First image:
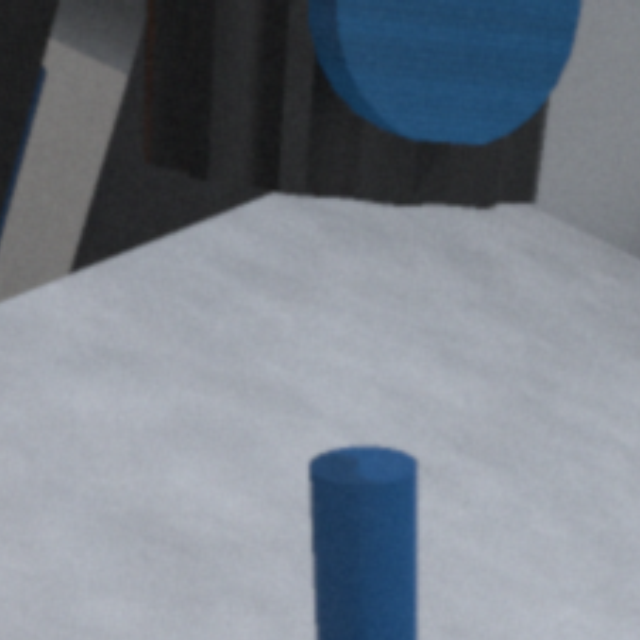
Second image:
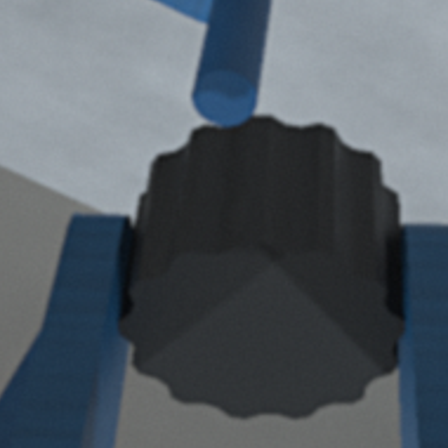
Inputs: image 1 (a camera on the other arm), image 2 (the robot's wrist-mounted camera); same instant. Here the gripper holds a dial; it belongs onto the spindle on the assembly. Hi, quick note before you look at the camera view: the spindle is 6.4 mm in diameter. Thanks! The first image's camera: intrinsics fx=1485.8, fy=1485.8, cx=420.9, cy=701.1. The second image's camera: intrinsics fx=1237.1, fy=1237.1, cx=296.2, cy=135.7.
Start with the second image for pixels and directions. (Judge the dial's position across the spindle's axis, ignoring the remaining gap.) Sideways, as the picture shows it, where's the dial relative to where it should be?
Too far right
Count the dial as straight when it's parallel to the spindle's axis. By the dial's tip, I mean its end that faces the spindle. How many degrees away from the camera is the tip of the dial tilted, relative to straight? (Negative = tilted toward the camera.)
-7°
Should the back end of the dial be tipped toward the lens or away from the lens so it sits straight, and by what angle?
Toward the lens, 7°
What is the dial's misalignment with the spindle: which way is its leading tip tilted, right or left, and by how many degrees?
Left, 3 degrees
